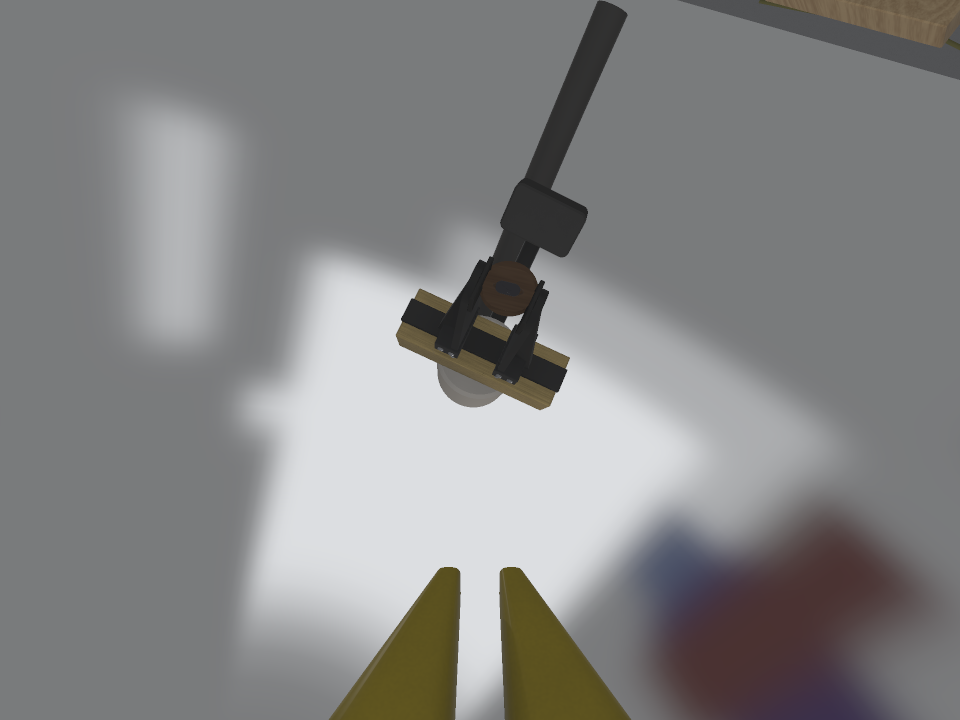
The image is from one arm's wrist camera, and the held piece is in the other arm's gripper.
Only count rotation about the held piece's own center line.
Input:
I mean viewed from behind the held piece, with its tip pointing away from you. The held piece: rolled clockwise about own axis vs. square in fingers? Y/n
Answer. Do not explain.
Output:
Yes
